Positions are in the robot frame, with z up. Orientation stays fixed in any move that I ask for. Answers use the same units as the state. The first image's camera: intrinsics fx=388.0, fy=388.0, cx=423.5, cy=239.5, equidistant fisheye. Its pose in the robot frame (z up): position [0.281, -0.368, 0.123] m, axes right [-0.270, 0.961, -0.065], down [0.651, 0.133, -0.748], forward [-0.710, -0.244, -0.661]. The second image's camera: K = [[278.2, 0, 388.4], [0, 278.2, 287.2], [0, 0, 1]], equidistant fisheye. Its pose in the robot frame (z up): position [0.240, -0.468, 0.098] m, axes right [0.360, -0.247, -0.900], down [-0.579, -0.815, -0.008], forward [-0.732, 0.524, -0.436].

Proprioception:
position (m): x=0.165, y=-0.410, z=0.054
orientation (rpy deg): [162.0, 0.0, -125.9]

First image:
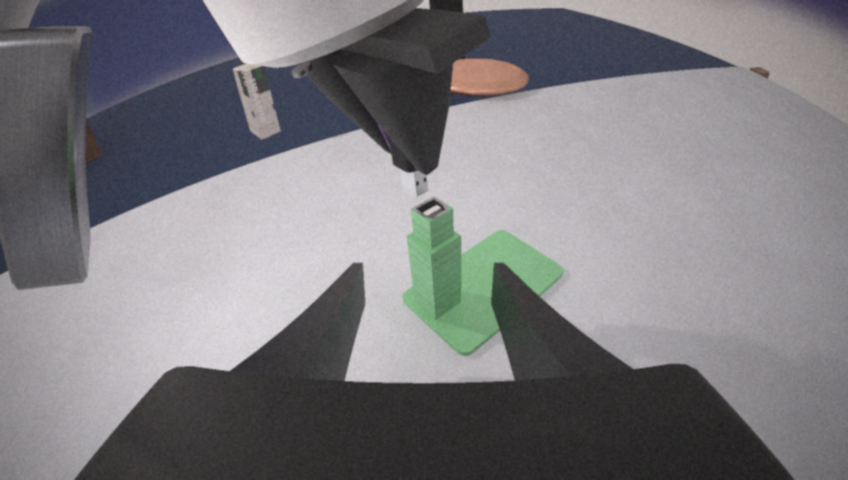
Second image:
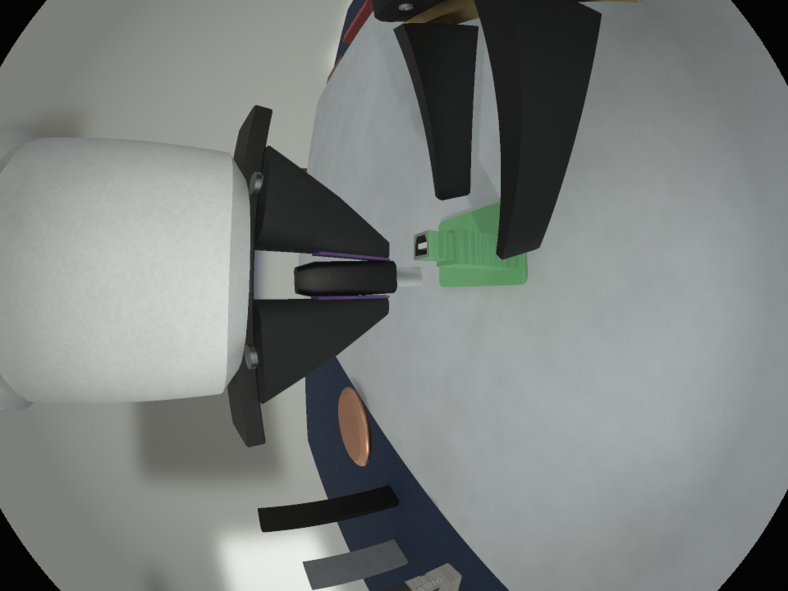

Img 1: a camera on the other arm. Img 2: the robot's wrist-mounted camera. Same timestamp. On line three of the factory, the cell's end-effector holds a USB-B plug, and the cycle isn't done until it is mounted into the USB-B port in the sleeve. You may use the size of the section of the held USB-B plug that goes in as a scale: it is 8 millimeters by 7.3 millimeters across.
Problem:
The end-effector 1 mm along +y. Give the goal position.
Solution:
x=0.165, y=-0.409, z=0.054
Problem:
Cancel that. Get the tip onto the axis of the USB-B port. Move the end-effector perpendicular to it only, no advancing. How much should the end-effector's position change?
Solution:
x=0.009, y=0.008, z=0.000
